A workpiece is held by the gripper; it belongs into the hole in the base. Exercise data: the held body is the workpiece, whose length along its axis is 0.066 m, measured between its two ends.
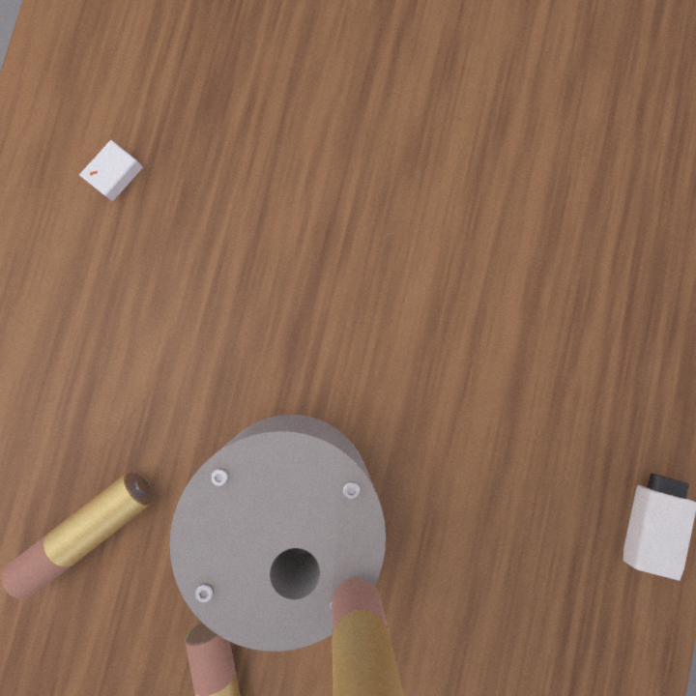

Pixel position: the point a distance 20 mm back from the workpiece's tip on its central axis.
[360, 636]
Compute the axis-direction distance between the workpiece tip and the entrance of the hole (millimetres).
3
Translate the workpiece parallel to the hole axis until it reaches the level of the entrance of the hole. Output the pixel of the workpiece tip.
[355, 598]
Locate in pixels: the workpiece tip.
[356, 602]
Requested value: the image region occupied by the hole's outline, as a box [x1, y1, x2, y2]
[269, 548, 319, 599]
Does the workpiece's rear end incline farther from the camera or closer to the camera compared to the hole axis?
Closer
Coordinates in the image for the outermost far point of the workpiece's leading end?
[356, 629]
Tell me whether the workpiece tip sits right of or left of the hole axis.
Right
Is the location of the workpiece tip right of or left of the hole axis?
Right
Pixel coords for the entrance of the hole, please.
[294, 573]
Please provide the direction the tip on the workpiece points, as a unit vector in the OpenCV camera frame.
[-0.05, 0.10, 0.99]
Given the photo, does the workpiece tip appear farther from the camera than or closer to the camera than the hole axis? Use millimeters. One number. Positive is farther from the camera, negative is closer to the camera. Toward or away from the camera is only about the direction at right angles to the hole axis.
10
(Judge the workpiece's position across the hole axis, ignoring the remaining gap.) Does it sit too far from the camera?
Yes.
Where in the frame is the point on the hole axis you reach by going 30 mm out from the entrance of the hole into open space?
[288, 625]
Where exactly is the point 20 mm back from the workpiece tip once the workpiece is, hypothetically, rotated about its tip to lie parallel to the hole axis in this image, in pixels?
[360, 639]
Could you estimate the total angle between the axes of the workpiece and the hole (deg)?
2
